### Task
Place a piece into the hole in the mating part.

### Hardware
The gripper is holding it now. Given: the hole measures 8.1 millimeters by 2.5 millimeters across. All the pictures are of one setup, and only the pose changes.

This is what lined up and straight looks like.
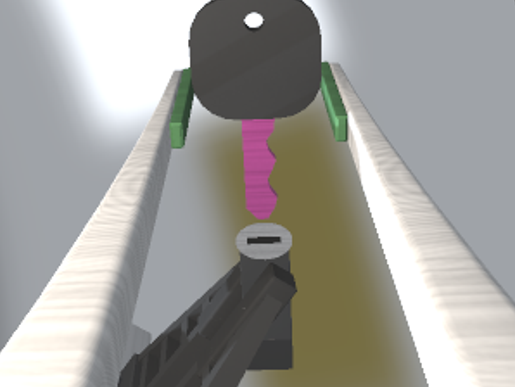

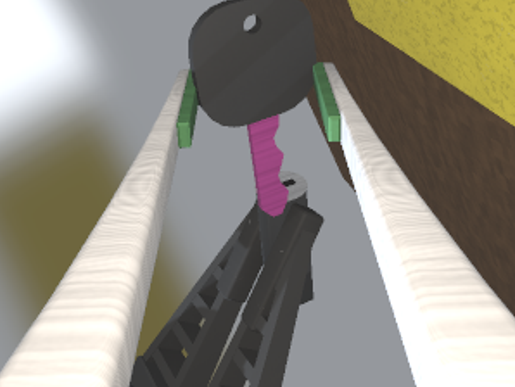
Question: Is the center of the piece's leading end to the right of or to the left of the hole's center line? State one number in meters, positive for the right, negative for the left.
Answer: -0.0016

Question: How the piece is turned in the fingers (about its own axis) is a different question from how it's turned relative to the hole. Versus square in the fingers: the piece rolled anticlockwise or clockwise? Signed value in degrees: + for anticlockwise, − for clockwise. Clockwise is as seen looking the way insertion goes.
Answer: +24

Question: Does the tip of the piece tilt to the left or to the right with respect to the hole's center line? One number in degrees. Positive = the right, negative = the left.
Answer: +2

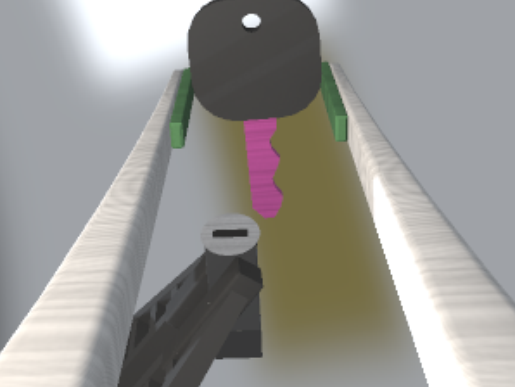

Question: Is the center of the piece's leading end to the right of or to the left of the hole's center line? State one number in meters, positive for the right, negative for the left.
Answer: +0.0092

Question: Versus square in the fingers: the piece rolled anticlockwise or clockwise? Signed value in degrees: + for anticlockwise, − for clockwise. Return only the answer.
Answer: 0

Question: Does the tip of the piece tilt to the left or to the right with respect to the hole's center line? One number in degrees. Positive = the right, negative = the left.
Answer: +2

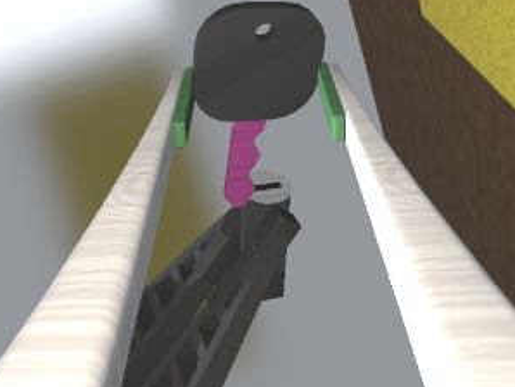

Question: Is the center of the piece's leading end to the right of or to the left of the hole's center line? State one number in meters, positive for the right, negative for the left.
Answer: -0.0070

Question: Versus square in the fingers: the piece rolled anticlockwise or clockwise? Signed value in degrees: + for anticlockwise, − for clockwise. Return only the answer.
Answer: +14

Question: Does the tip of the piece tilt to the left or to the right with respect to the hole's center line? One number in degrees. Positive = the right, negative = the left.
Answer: -5

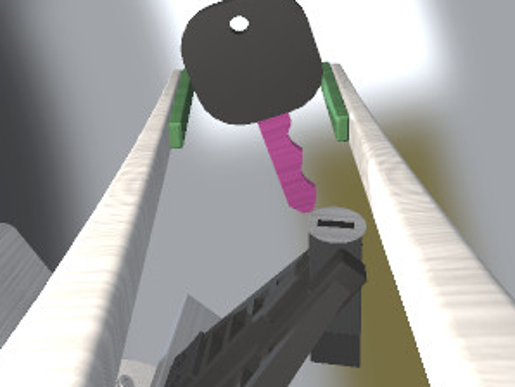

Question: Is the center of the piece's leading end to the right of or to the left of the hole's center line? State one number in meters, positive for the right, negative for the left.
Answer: -0.0062

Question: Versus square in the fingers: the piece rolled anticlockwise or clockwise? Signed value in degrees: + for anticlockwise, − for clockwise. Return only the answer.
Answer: 0

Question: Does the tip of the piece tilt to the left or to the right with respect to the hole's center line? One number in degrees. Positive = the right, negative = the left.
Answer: +16

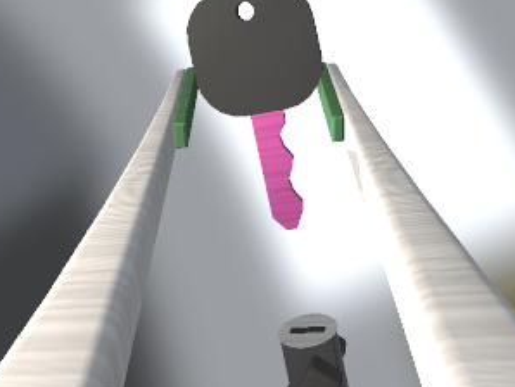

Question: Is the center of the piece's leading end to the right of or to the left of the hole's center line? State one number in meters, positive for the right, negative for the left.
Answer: +0.0014

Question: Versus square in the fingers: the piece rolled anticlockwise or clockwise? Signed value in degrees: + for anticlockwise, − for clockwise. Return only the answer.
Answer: -11

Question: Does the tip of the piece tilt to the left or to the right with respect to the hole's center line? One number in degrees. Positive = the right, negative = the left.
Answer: 0

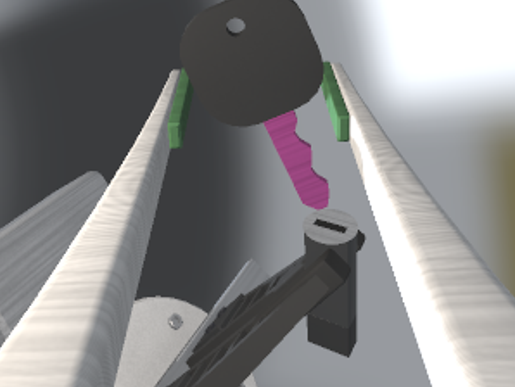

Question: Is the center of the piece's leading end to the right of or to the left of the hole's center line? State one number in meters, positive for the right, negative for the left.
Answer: -0.0018

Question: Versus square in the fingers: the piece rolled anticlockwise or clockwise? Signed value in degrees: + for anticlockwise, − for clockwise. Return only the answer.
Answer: 0

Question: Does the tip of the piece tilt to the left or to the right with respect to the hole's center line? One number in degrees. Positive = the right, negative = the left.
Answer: +21
